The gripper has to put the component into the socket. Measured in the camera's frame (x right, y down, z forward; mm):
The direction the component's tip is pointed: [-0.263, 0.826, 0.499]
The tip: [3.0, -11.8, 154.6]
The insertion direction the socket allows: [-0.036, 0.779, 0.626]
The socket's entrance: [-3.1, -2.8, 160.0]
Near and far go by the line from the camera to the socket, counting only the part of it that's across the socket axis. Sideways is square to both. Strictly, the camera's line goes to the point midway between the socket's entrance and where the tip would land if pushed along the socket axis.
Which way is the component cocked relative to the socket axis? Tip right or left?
Left
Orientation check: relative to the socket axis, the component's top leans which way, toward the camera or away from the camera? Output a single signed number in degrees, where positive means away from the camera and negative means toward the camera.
7.9
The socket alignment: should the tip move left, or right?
Left
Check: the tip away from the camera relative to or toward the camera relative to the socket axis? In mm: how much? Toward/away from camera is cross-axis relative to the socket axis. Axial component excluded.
Away, 1.5 mm
